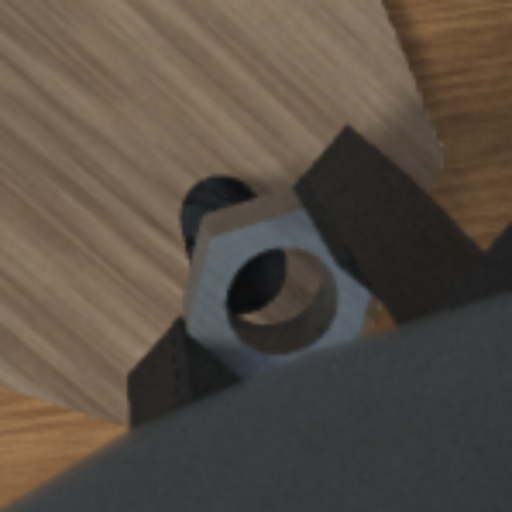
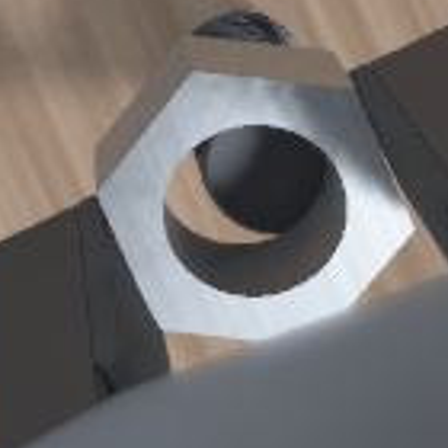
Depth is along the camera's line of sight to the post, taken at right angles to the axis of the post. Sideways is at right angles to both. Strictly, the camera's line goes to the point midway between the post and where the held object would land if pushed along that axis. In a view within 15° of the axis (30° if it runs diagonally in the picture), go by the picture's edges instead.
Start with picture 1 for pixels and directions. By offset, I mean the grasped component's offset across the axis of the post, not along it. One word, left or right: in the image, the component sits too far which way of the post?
right

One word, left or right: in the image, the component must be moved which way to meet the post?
left
